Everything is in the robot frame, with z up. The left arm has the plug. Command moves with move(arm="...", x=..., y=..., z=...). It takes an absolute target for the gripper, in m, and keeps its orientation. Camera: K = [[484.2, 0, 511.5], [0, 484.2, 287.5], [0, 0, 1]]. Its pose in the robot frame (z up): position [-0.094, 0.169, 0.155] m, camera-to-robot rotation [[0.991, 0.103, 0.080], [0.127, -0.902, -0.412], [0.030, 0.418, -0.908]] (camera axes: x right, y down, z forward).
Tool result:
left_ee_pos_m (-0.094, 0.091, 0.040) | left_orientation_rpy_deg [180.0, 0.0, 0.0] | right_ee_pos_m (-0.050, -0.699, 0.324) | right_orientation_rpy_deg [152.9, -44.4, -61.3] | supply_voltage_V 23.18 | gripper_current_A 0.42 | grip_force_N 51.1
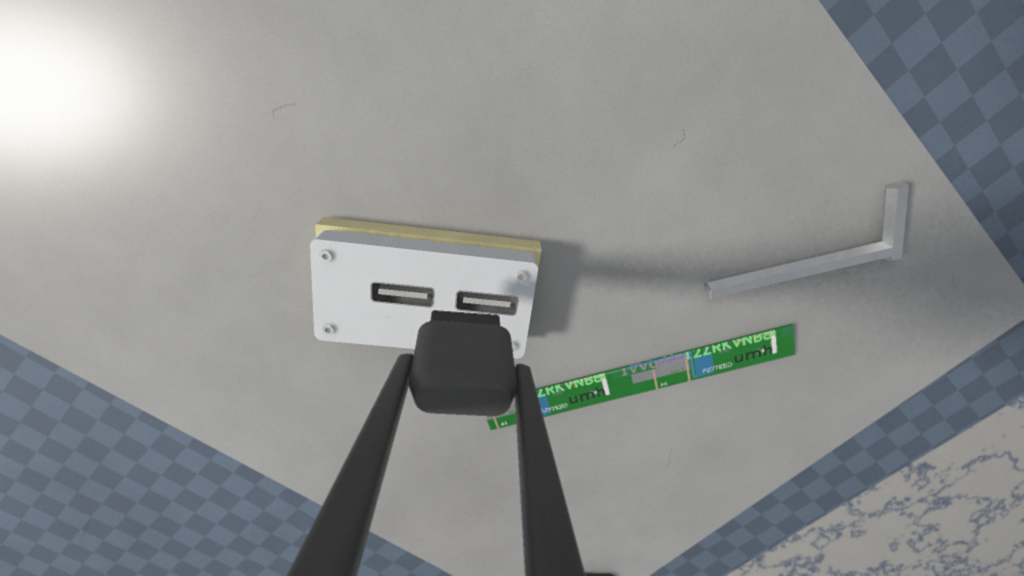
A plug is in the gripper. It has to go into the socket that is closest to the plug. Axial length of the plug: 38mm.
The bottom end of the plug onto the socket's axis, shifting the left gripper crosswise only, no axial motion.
move(arm="left", x=-0.087, y=0.087, z=0.040)
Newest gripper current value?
0.42 A
